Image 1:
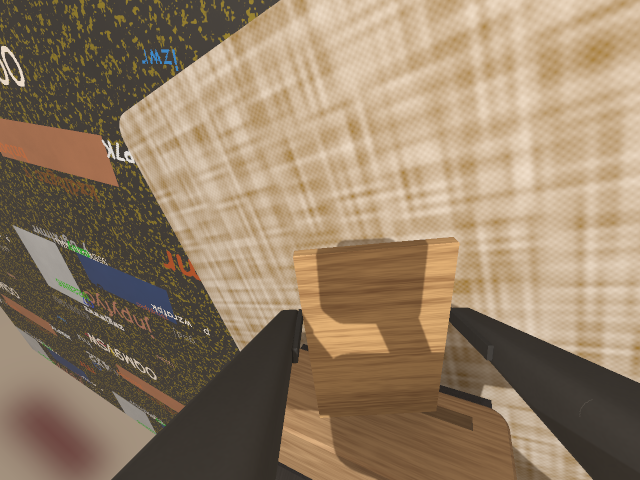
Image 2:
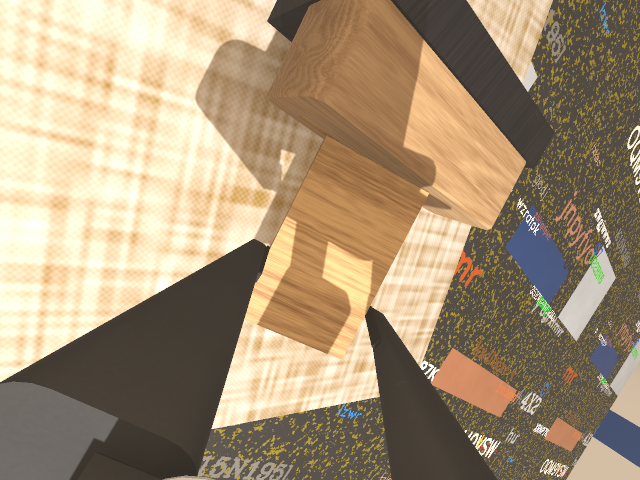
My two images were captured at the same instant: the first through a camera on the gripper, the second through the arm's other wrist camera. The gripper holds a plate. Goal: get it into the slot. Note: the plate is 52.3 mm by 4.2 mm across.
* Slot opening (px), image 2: (347, 149)
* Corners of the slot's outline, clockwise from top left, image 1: (353, 377), (472, 417), (473, 431), (350, 388)
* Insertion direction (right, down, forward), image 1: [0.11, 0.89, 0.44]

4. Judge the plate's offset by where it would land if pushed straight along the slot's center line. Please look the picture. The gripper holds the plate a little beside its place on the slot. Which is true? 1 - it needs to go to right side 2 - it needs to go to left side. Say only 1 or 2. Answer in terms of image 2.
2

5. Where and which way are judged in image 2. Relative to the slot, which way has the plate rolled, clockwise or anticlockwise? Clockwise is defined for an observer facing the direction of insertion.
Anticlockwise

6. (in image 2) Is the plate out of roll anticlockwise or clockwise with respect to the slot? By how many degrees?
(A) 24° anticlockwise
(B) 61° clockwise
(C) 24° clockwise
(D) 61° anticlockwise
A
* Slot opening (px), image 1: (407, 401)
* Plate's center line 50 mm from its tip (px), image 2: (326, 266)
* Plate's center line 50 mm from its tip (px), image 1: (375, 329)
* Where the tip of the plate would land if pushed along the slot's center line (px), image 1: (376, 410)
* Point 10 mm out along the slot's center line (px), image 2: (337, 169)
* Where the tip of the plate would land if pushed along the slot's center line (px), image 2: (378, 164)
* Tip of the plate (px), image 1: (376, 410)
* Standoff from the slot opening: 0.3 mm
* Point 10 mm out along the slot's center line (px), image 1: (407, 387)
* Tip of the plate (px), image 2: (378, 165)

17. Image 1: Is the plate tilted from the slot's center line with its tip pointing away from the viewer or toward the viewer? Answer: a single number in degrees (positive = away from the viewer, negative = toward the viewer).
0
